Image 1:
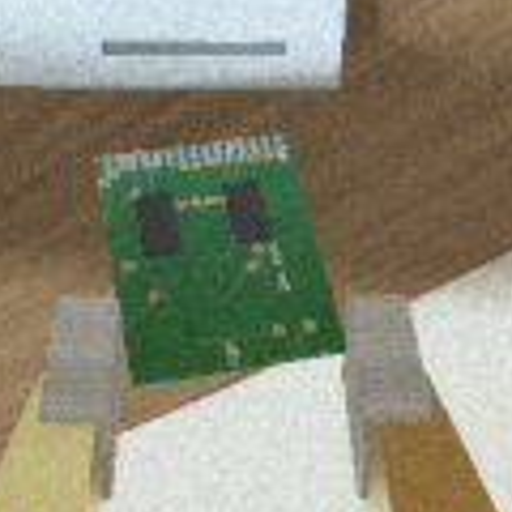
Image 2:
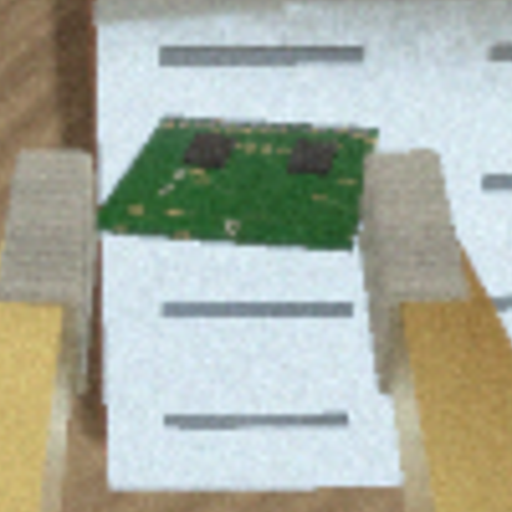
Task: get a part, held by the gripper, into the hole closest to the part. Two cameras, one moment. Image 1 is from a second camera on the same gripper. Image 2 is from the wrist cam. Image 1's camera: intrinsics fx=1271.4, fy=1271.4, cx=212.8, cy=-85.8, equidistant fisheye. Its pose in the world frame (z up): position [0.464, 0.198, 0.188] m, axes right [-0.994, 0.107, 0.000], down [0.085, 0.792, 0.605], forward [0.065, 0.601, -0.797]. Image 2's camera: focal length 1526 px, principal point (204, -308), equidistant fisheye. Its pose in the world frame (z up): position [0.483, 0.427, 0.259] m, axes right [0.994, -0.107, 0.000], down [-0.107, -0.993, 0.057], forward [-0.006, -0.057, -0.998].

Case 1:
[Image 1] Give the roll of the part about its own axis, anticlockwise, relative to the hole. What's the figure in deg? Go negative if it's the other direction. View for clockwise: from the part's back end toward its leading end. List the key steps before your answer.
Across its leading end, its midline runs from (94, 159) to (283, 135)
Matched to the hole, that would run from (94, 159) to (283, 135)
So it's rolled about 0°
Answer: 0
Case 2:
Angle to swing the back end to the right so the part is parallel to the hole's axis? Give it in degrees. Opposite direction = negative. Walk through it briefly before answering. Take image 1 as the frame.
Leading end at (190, 147)
30 mm back along its center line: (224, 295)
If it were straight, that would be at (187, 284)
The difference has a component of 37.5 px to the right
At about 6.79 px/mm, that's 37.5 / 6.79 = 5.5 mm
Its back end leans asin(5.5 / 30) = 11° that way, so its leading end points to the left
Answer: -11
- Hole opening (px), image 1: (193, 48)
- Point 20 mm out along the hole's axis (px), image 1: (192, 121)
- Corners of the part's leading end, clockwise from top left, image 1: (94, 156), (284, 132), (283, 138), (94, 162)
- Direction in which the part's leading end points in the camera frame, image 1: [-0.18, -0.61, 0.77]
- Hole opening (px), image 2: (262, 56)
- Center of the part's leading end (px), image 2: (270, 126)
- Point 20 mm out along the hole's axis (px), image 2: (267, 105)
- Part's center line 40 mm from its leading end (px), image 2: (224, 228)
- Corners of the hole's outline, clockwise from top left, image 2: (159, 46), (365, 46), (364, 64), (159, 65)
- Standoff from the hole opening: 26.8 mm
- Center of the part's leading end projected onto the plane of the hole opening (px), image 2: (264, 57)
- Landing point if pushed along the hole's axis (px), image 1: (192, 47)
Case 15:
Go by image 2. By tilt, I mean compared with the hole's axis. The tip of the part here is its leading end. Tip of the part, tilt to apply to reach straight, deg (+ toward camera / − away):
7°
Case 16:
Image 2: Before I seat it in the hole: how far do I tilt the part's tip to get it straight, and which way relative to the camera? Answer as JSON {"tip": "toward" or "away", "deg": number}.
{"tip": "toward", "deg": 7}
